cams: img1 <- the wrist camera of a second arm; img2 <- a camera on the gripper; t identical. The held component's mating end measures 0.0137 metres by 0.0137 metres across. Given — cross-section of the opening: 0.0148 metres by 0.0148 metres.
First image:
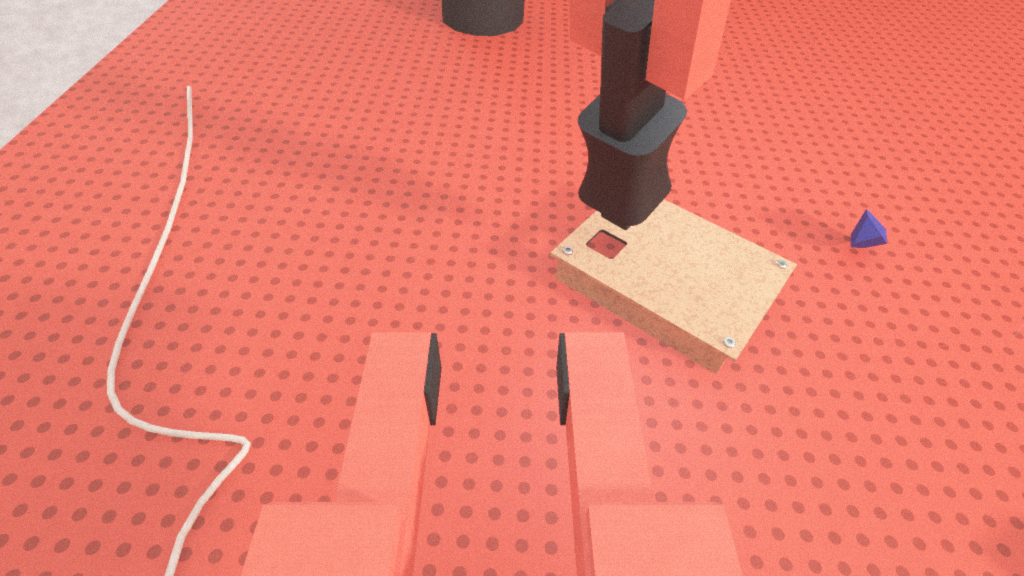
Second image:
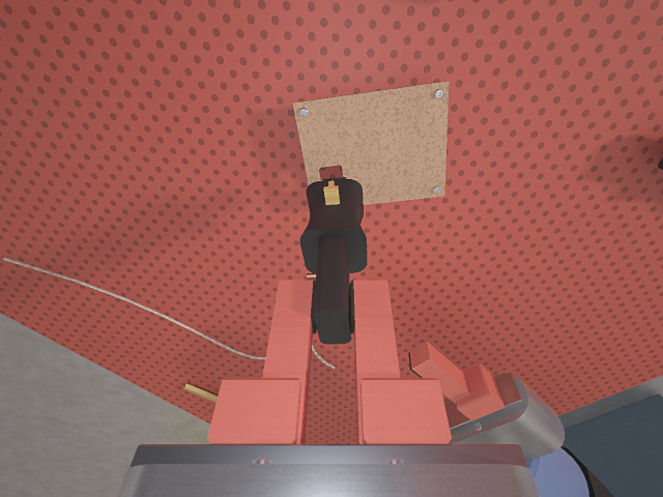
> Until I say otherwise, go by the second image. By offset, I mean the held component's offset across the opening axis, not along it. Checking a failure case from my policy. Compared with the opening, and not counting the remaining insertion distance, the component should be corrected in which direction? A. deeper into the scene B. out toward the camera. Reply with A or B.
A

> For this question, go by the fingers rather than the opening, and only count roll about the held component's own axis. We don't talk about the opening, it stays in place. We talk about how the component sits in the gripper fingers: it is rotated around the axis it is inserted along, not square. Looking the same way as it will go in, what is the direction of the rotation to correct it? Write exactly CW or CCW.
CW

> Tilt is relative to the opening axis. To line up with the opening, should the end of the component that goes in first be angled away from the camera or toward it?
away

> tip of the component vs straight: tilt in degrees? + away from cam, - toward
-14°

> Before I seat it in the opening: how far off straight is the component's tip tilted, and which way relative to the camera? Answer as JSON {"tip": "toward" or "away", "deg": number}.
{"tip": "toward", "deg": 14}

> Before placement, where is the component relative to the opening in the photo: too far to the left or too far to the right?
It's too far to the right.

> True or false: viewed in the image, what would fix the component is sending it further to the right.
False

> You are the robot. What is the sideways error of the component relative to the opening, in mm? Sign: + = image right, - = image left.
+3.4 mm

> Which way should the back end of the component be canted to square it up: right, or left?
It should be canted left.
